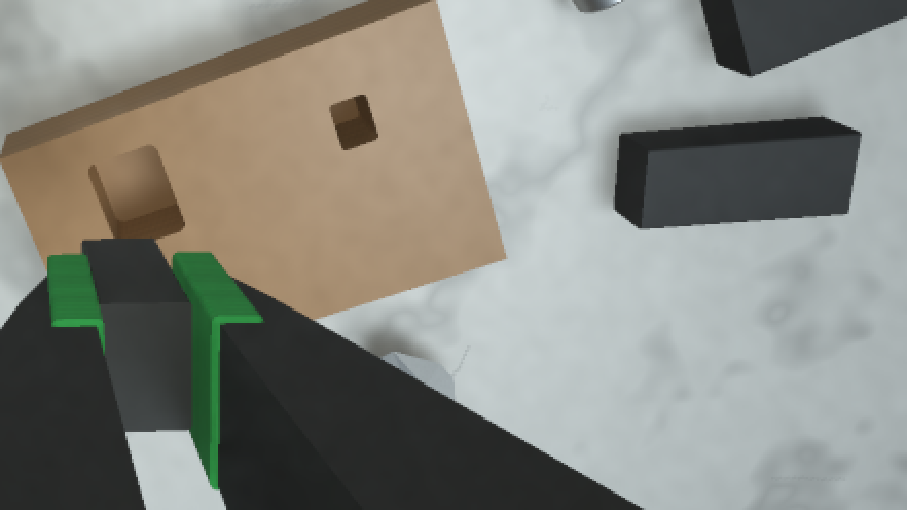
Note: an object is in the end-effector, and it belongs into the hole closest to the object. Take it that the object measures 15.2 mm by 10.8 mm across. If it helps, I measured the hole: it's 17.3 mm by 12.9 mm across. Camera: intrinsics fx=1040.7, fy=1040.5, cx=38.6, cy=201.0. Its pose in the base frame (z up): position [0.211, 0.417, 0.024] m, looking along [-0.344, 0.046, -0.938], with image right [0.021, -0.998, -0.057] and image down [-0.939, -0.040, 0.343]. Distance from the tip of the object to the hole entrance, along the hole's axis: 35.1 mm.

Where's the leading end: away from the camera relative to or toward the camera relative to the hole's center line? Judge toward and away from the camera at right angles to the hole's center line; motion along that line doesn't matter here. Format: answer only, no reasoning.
away

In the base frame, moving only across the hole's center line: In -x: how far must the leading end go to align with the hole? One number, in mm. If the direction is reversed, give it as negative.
-2

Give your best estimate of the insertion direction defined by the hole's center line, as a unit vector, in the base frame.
[0.00, 0.00, -1.00]

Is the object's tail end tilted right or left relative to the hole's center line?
right

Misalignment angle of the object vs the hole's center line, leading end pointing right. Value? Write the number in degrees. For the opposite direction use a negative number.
-5

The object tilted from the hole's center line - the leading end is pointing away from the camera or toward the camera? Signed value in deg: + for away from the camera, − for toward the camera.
10

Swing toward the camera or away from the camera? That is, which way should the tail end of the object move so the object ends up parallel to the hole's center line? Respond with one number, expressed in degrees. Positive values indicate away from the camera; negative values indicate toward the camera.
10

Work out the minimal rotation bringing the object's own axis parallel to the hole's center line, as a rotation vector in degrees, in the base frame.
[-4, -10, 0]

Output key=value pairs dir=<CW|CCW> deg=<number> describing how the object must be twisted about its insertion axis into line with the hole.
dir=CCW deg=20

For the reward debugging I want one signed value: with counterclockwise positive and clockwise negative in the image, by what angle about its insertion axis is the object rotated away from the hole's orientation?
-20°

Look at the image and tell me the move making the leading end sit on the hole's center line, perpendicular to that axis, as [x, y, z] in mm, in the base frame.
[1.6, -3.6, 0.0]
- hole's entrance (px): (136, 198)
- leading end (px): (118, 289)
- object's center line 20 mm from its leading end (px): (132, 329)
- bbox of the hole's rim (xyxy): [85, 142, 187, 252]
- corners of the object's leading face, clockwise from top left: (81, 239), (155, 237), (155, 338), (82, 340)
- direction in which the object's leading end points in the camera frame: [-0.01, -0.17, 0.99]
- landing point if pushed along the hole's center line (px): (115, 206)
